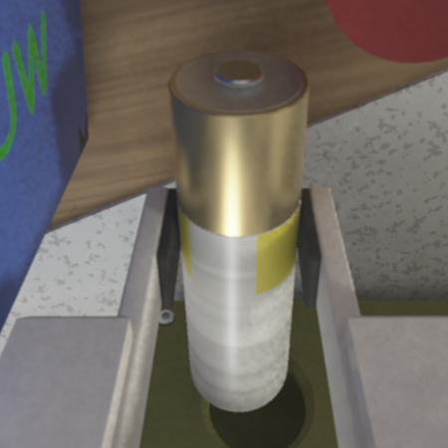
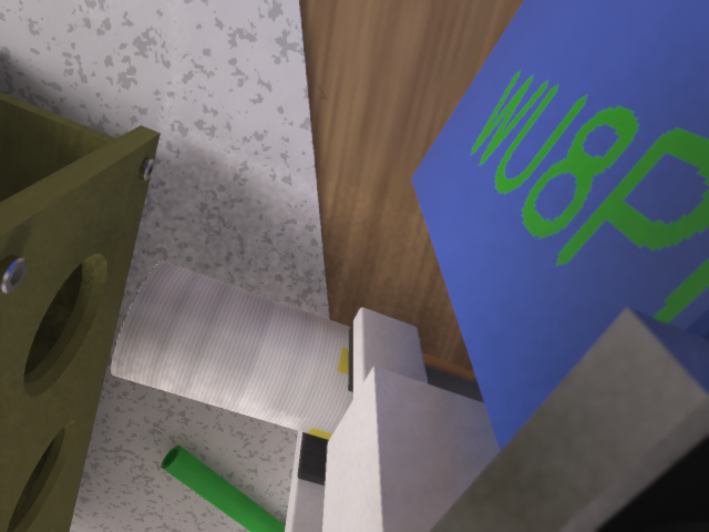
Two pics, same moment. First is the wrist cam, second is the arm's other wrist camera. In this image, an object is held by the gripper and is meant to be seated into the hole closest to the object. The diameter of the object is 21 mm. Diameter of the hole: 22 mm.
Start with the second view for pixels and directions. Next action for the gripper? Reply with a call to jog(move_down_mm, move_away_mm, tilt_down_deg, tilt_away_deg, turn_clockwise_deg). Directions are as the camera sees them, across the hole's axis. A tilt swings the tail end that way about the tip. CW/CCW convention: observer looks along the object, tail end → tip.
jog(4.5, 1.3, 0, 0, 0)
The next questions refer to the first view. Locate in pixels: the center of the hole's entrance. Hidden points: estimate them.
x=257, y=397
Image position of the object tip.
x=238, y=362
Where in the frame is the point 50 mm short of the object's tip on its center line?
x=238, y=182
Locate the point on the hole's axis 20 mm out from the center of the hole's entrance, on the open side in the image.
x=259, y=342
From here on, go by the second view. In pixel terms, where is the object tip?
x=138, y=316
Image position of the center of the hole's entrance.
x=70, y=322
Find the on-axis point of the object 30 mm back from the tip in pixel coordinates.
x=299, y=368
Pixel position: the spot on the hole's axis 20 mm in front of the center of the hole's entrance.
x=186, y=359
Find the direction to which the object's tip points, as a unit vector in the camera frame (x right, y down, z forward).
[-0.92, -0.35, -0.20]
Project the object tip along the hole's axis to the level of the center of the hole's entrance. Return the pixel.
x=80, y=297
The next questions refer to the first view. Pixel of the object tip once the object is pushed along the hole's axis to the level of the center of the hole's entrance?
x=238, y=388
